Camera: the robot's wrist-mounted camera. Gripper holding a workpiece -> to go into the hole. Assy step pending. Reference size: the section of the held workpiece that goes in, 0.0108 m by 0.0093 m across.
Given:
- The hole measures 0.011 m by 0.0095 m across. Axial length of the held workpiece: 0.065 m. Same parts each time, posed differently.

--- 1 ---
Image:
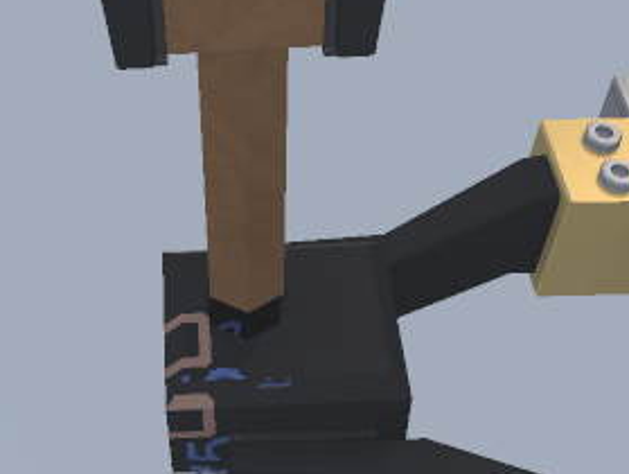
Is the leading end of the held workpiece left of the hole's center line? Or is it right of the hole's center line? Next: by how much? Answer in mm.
0 mm
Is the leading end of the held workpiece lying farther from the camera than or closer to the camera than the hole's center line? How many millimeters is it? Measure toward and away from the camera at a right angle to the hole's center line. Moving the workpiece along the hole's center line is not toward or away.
0 mm
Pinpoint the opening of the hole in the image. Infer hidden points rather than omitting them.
(246, 303)

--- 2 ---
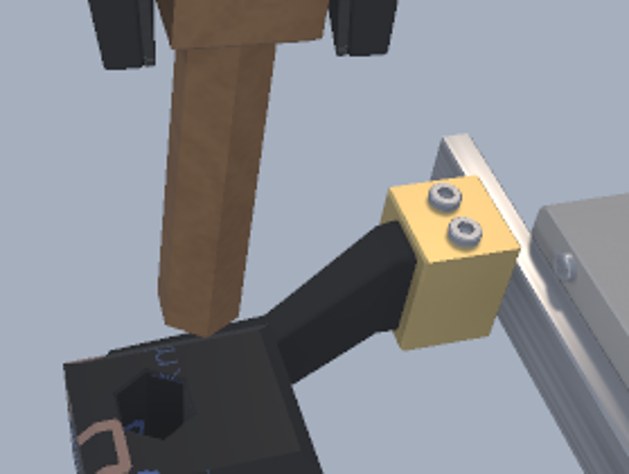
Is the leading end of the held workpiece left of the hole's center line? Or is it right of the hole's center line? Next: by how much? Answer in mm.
right, 6 mm
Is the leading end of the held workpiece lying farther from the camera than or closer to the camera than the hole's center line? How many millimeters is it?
farther, 1 mm
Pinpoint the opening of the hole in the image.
(154, 403)
